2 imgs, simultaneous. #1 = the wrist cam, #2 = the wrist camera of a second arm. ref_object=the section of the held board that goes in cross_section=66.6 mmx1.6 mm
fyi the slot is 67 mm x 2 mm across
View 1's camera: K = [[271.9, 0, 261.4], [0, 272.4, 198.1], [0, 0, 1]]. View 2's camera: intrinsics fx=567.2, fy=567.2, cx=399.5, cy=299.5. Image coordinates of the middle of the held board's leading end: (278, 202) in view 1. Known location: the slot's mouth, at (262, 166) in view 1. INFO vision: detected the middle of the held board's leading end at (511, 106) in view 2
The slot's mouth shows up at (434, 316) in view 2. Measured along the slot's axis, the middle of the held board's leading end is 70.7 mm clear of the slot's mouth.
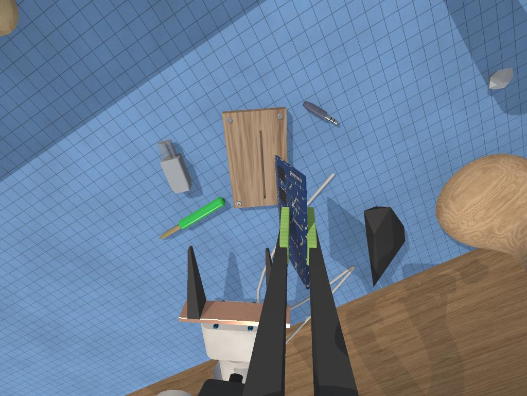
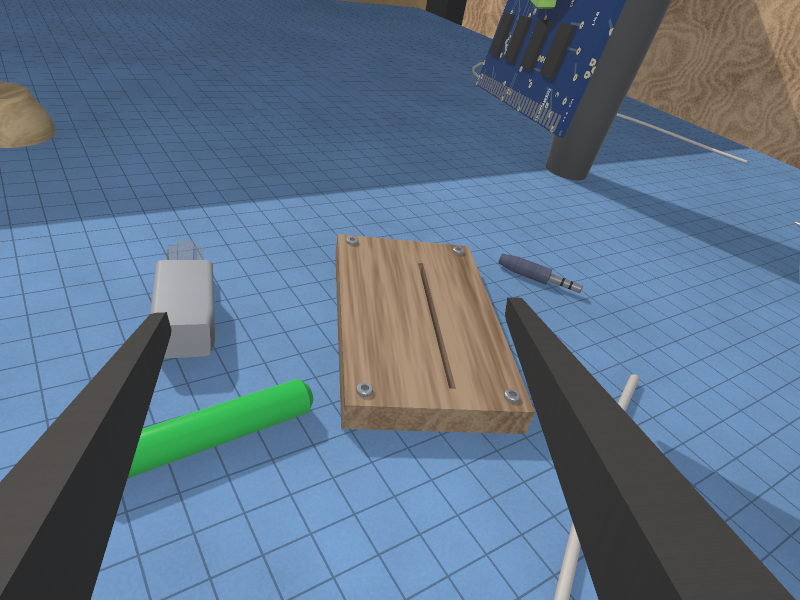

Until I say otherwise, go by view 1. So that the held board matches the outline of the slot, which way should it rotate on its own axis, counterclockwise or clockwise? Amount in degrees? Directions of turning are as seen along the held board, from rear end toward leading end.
clockwise, 1°
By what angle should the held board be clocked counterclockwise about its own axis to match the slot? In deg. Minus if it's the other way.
-1
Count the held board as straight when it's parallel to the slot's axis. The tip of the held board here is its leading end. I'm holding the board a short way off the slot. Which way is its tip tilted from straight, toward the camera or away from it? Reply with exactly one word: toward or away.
away
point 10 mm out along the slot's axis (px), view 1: (263, 171)
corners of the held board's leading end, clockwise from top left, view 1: (274, 157), (276, 156), (282, 242), (280, 243)
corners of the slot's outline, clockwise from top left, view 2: (417, 263), (423, 264), (455, 386), (448, 386)
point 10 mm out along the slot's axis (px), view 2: (440, 292)
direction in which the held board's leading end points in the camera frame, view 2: [-0.32, 0.85, 0.43]
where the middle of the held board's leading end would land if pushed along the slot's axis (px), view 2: (452, 315)
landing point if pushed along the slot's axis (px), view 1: (269, 164)
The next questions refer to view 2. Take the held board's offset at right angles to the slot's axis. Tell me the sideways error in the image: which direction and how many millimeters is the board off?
Right, 6 mm
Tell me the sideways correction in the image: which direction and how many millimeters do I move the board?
Left, 6 mm
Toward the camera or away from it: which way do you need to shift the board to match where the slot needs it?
Toward
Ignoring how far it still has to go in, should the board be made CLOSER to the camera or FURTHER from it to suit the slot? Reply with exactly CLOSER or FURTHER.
CLOSER
